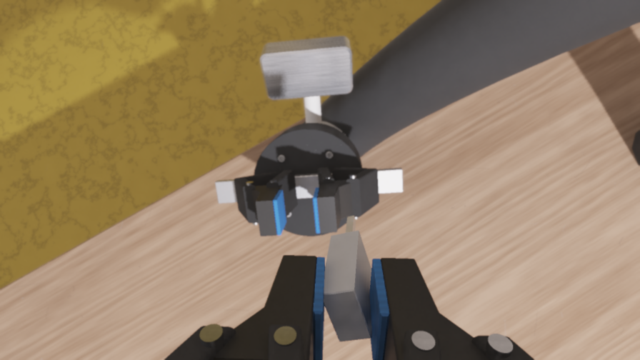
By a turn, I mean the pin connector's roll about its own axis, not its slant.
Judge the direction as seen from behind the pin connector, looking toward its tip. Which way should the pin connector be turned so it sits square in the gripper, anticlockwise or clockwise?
Clockwise
